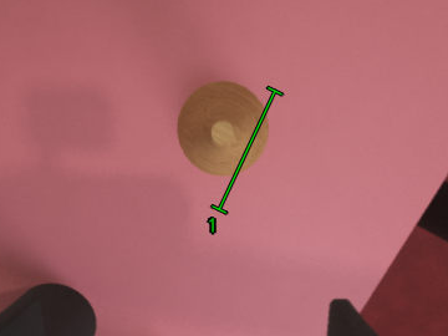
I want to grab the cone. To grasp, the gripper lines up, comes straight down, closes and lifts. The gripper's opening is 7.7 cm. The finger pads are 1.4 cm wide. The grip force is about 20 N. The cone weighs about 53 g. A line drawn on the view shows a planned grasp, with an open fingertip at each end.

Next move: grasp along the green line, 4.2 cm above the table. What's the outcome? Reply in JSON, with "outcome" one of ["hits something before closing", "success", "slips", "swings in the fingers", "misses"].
{"outcome": "slips"}
